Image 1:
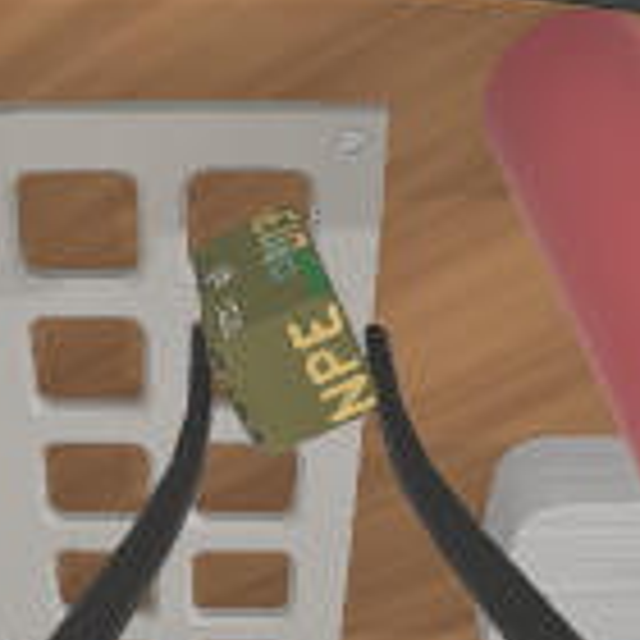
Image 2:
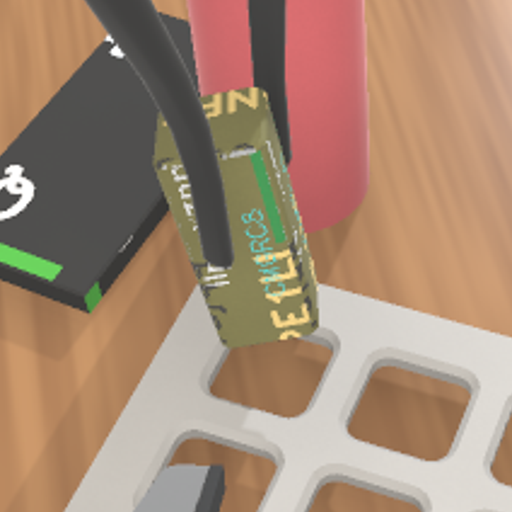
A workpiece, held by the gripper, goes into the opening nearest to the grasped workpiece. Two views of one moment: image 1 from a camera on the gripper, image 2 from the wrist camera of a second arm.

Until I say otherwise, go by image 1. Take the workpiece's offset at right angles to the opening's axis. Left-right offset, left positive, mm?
-2.0 mm
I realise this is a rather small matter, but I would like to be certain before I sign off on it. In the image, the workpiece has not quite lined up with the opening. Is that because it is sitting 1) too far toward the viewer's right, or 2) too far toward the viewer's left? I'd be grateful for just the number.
1
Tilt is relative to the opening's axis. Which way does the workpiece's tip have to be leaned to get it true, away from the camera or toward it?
Toward
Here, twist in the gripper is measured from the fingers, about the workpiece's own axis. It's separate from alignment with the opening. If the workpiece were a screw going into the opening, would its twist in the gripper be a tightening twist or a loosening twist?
It would be a loosening twist of 25 degrees.
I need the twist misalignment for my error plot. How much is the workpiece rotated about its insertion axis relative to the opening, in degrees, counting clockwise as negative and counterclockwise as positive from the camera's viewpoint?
25°
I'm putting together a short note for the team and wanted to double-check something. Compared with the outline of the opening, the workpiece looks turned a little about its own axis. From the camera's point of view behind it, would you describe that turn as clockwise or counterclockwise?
Counterclockwise
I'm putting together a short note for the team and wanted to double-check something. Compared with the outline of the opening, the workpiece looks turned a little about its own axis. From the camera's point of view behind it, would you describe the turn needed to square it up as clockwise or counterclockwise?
Clockwise
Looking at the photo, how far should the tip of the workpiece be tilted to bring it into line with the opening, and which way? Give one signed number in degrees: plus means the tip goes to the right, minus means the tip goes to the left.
5°
